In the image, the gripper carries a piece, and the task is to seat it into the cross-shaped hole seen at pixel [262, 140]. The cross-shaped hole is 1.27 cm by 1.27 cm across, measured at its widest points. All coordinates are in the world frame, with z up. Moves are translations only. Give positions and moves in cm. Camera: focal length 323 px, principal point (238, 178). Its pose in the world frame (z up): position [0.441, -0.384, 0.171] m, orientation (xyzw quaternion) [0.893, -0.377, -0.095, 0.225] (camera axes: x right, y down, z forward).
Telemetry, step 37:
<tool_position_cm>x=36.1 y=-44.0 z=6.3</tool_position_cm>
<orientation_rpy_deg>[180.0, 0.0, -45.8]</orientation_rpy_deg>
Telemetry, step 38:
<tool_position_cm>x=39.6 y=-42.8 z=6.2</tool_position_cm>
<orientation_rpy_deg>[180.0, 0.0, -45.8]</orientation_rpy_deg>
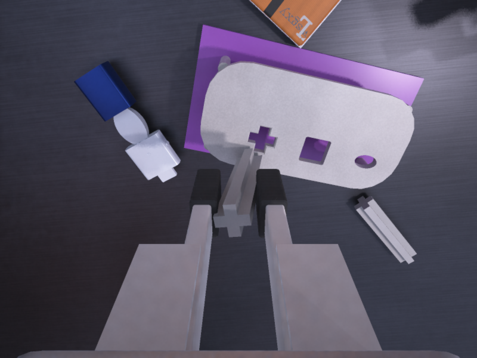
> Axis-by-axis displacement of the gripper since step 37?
x=3.5 y=1.2 z=-0.1

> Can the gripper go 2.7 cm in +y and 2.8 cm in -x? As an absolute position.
x=36.8 y=-40.1 z=6.2
